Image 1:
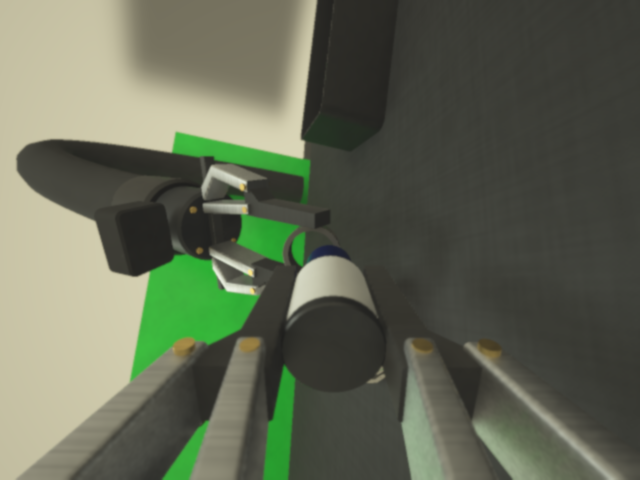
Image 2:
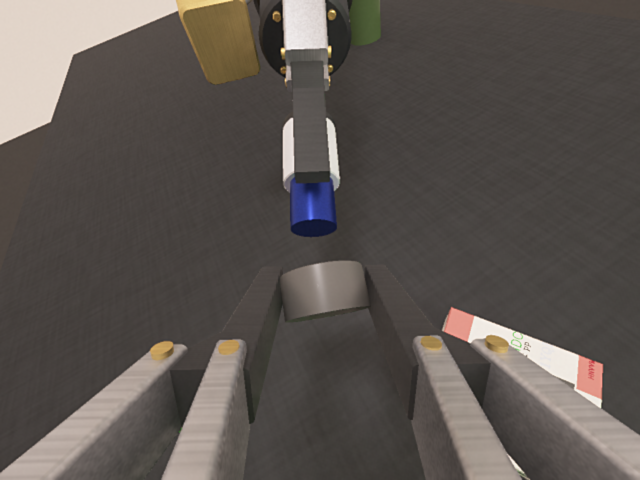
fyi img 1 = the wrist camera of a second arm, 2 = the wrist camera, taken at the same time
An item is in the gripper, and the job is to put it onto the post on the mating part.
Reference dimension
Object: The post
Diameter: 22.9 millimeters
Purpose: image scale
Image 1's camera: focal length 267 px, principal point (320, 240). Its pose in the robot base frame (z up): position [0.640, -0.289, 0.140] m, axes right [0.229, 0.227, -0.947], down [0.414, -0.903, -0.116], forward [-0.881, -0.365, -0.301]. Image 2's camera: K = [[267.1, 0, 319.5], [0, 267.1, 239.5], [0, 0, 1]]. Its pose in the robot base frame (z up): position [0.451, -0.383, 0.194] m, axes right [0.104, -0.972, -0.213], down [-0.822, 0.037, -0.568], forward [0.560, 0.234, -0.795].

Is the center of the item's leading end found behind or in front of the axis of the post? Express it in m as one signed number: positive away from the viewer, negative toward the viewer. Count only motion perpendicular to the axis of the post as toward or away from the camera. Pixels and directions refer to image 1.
0.0025

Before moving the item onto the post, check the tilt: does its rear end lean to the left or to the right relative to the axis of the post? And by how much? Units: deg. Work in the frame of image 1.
right, 1°

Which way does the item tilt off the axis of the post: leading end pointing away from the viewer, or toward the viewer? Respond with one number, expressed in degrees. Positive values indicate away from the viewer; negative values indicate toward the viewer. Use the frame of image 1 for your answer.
-7
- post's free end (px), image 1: (329, 266)
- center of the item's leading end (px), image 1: (311, 254)
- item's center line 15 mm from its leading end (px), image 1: (313, 249)
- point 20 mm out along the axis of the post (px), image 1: (328, 253)
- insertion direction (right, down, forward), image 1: [-0.01, 0.28, -0.96]
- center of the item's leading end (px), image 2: (320, 272)
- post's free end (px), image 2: (313, 228)
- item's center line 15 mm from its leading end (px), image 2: (327, 308)
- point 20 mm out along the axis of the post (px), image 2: (315, 268)
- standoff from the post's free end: 0.0244 m
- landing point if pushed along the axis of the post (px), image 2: (317, 220)
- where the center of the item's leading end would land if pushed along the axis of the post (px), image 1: (309, 270)

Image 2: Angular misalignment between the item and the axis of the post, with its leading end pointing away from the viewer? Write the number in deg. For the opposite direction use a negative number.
-1

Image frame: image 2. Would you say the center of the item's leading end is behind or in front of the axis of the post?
in front
